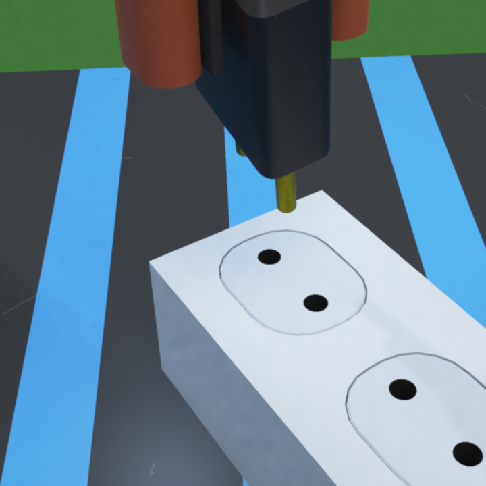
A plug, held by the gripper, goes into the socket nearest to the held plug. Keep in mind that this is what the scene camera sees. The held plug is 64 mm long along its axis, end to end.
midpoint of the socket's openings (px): (291, 279)
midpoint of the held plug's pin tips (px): (265, 178)
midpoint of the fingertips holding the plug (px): (247, 40)
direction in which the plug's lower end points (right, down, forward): [0.07, 0.57, 0.82]
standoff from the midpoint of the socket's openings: 22 mm
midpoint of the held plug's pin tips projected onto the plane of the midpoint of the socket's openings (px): (266, 250)
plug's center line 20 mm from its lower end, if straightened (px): (265, 101)

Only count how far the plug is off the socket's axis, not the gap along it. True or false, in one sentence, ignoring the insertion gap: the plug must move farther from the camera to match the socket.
False, it must not move farther from the camera.

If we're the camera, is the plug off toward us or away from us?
away from us

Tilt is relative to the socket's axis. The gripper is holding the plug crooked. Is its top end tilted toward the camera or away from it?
toward

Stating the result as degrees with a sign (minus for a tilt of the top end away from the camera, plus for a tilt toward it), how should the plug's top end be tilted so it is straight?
-15°

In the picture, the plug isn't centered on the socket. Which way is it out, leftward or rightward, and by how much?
Leftward, 6 mm

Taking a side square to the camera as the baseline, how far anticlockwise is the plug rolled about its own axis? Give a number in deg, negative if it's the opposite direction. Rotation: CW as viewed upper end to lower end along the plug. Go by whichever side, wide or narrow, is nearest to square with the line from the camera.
26

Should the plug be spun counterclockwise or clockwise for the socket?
Counterclockwise
